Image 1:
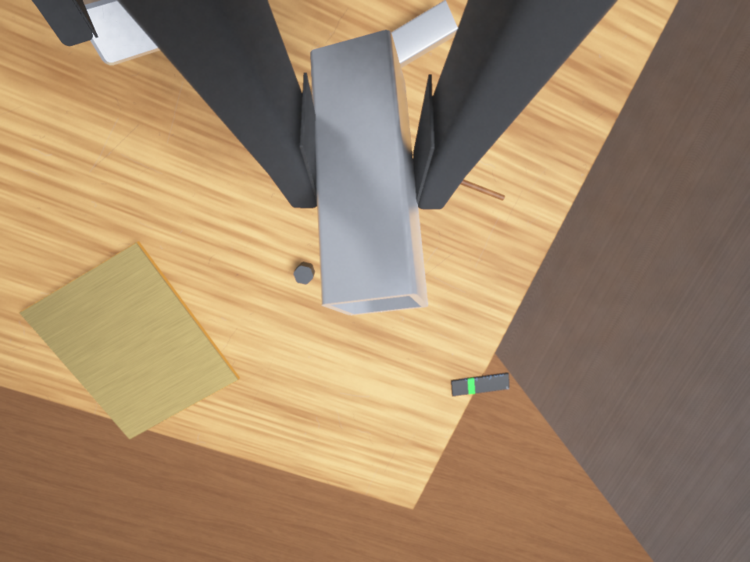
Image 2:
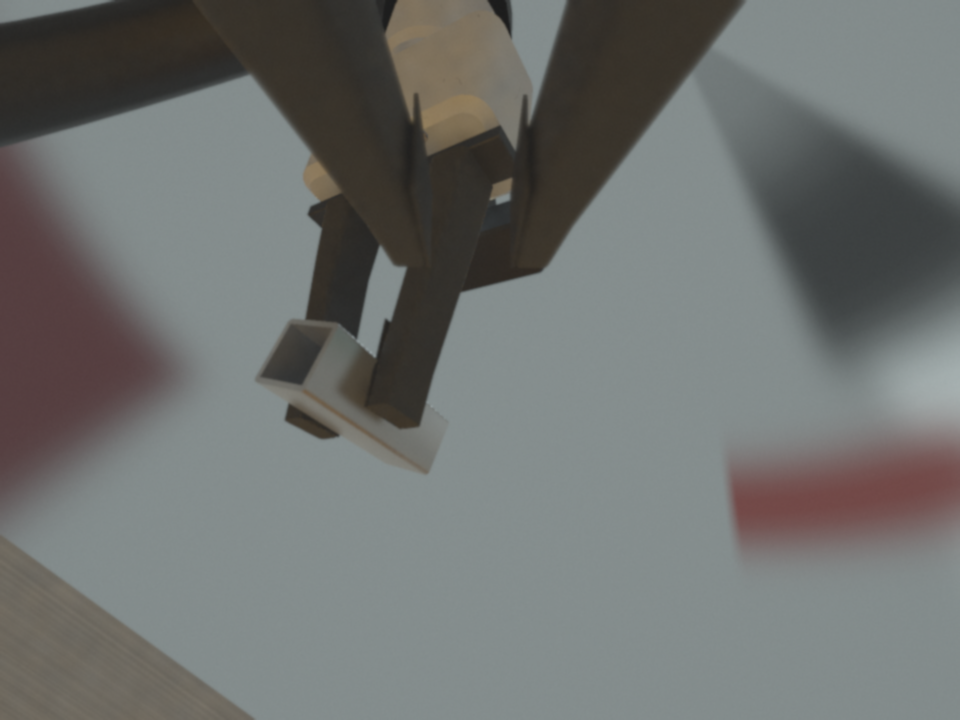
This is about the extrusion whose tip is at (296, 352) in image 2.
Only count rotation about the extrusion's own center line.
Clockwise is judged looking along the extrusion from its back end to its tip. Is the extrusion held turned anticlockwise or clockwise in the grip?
anticlockwise
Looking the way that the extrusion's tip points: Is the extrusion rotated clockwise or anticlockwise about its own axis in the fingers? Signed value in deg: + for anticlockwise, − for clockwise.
15
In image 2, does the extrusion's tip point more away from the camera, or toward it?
toward
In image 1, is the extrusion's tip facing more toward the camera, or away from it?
away
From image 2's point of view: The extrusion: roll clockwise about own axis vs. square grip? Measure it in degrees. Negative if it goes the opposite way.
15
